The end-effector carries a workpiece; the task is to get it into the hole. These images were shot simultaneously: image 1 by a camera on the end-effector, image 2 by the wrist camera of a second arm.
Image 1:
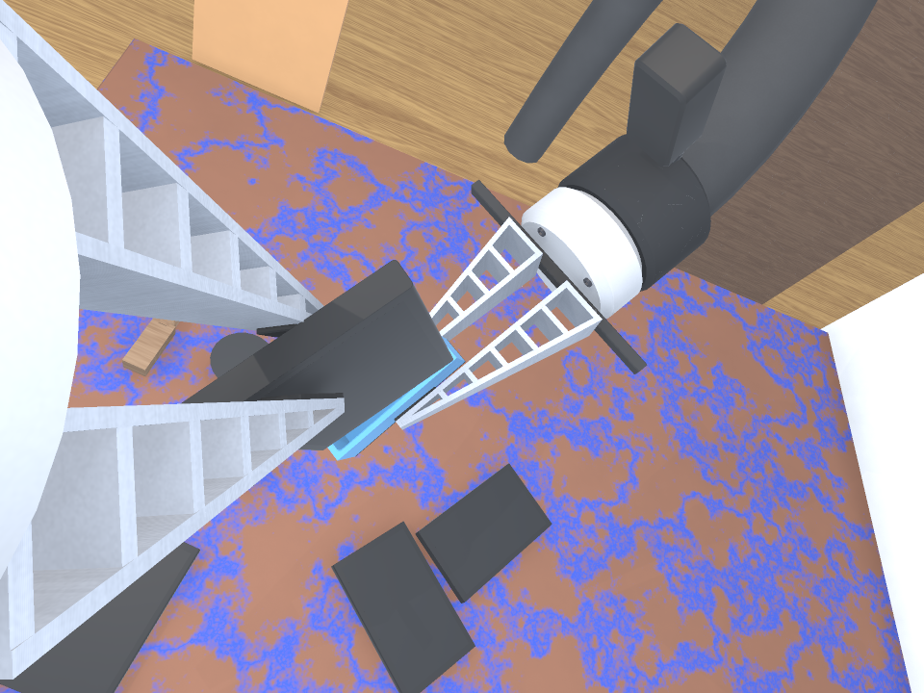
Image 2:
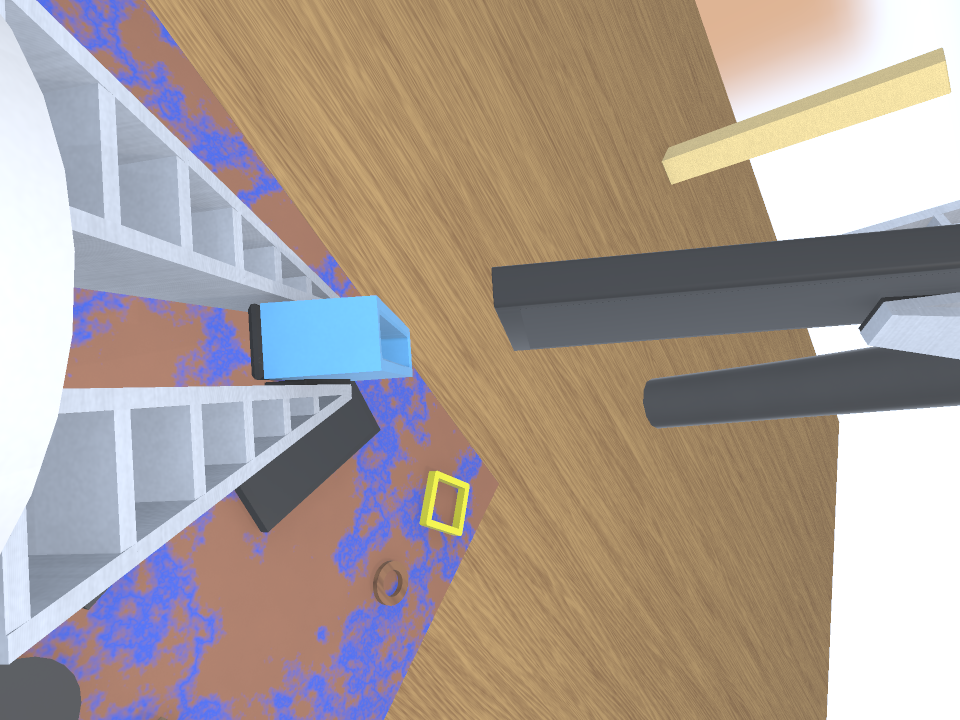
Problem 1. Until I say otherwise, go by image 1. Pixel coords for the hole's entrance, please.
(386, 397)

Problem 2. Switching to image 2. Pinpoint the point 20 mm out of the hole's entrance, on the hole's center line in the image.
(476, 339)

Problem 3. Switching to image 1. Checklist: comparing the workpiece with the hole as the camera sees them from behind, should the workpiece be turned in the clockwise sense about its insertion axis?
No

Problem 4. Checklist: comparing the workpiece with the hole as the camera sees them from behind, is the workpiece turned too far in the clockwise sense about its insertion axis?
Yes

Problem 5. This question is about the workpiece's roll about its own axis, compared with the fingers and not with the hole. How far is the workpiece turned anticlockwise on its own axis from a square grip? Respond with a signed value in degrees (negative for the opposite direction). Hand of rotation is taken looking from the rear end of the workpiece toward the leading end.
+30

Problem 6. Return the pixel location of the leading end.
(382, 397)

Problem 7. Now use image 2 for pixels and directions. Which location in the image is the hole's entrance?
(398, 345)

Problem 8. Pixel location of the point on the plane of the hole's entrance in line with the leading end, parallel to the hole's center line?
(395, 325)

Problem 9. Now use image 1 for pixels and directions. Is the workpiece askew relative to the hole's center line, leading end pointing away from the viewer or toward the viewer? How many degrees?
6° away

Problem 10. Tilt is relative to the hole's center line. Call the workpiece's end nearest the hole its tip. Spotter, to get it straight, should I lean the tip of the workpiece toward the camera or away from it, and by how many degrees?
Toward the camera, 6°

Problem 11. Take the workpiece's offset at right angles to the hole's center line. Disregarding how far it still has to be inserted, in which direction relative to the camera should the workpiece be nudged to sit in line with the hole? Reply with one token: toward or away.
away

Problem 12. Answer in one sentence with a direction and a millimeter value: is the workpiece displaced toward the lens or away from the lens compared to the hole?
It is displaced 7 mm toward the lens.

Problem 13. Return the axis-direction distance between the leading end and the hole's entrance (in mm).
27

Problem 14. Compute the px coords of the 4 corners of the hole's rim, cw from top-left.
(326, 436), (435, 341), (448, 357), (338, 451)

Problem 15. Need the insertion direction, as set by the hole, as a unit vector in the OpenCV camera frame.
[0.17, 0.10, 0.98]

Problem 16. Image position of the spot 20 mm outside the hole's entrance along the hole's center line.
(372, 396)

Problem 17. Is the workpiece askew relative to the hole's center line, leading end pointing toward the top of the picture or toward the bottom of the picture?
down

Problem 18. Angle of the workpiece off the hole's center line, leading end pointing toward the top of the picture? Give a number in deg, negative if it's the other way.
-5

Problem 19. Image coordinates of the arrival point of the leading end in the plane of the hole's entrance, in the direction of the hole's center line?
(400, 398)

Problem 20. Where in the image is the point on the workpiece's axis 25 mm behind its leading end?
(369, 390)

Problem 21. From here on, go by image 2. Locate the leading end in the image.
(504, 317)

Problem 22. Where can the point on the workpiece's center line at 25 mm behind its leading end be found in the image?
(606, 308)

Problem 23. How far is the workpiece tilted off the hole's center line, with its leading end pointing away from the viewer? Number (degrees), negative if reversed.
+7

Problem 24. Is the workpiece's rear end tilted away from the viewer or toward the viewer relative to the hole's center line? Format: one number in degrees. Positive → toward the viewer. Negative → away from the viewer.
+7

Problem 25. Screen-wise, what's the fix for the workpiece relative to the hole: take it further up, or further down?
Take it further down on the screen.

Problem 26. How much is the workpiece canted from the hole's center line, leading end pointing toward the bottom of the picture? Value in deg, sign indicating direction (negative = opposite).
+1
